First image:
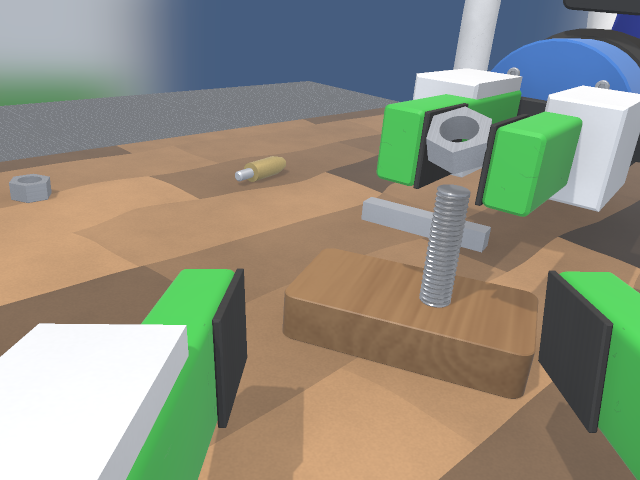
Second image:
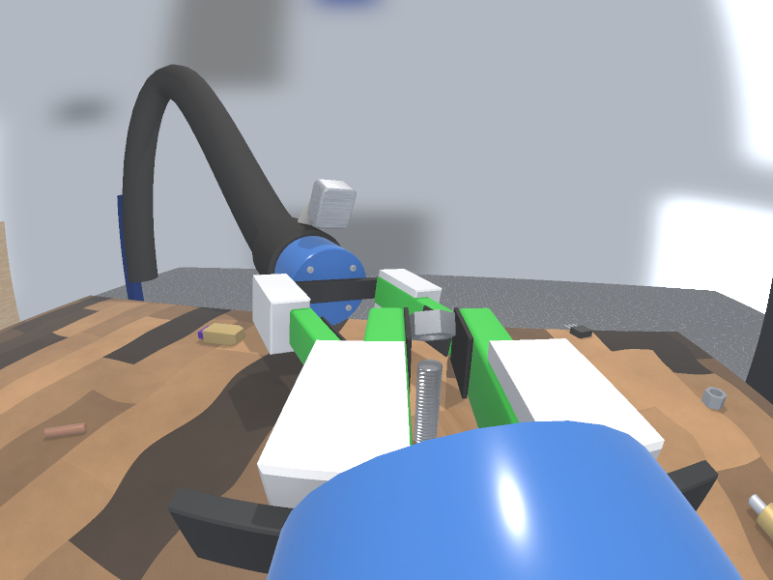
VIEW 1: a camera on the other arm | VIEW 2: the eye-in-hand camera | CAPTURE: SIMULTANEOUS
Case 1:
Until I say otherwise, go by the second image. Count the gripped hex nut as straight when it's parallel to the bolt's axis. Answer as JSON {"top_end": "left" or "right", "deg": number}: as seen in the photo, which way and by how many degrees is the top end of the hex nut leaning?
{"top_end": "left", "deg": 5.9}

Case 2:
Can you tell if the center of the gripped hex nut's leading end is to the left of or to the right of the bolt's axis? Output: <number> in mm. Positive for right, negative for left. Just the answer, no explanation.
0

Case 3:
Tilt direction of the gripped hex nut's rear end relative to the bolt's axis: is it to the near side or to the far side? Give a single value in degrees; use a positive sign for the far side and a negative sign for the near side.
31.2
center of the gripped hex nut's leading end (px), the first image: (459, 151)
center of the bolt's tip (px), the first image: (454, 189)
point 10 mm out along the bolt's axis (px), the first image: (459, 155)
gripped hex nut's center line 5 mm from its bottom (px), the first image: (459, 138)
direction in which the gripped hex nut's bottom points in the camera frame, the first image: [0.20, 0.61, 0.76]
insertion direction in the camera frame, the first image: [-0.07, 0.91, 0.40]
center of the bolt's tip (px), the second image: (430, 364)
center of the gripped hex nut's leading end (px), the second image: (432, 337)
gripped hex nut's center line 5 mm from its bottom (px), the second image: (431, 324)
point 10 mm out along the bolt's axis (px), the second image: (431, 340)
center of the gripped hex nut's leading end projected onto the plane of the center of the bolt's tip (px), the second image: (430, 364)
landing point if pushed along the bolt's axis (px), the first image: (453, 189)
